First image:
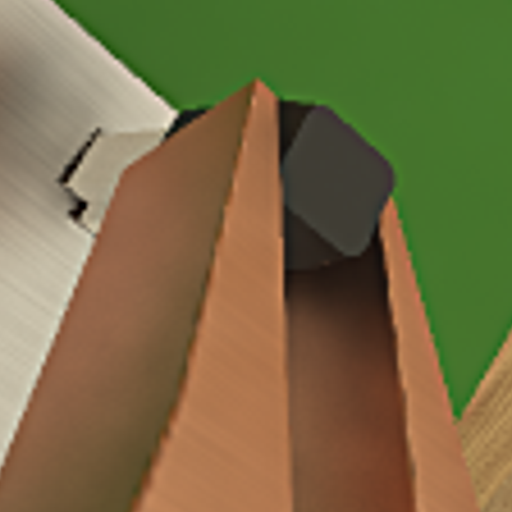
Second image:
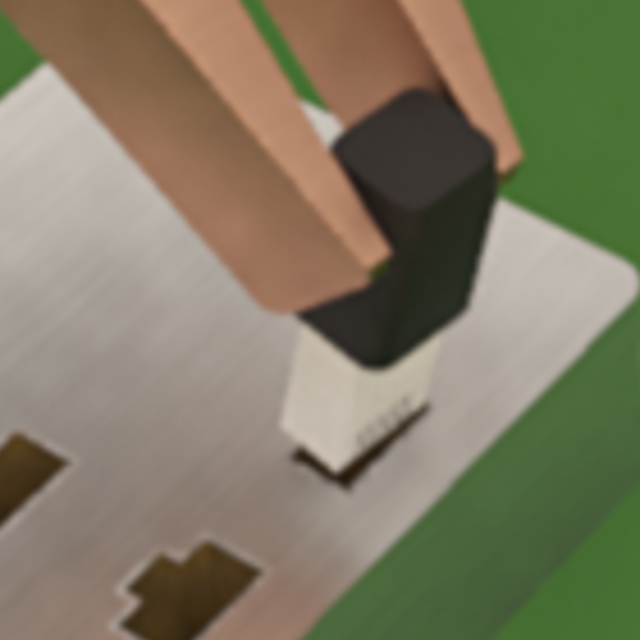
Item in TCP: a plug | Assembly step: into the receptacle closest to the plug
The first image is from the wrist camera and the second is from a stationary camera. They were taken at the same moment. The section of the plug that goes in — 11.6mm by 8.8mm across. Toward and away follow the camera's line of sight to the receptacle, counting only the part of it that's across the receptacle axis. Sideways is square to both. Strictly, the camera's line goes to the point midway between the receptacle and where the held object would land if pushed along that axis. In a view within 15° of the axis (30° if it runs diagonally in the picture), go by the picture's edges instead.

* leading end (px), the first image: [119, 192]
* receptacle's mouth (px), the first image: [115, 184]
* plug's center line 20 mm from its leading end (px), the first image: [234, 187]
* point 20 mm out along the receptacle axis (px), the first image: [224, 231]
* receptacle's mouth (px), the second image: [360, 432]
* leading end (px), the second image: [352, 416]
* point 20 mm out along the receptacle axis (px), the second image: [333, 275]
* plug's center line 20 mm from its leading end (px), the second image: [387, 266]
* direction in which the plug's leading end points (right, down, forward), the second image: [-0.23, 0.60, 0.77]
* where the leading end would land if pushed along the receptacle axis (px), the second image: [354, 428]
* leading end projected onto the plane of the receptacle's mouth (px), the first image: [111, 189]

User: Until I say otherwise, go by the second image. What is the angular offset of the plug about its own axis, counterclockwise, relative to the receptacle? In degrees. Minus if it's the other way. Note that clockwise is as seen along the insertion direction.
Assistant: -3

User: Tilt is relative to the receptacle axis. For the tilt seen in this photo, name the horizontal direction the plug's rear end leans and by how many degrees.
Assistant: Right, 14°

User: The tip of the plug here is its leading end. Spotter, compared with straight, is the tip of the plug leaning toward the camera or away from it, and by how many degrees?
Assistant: Away from the camera, 4°

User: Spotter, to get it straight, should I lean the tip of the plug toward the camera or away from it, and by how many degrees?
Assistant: Toward the camera, 4°

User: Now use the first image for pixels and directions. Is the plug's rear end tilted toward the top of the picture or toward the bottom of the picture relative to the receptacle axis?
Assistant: up

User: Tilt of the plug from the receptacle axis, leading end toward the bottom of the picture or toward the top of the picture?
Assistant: down
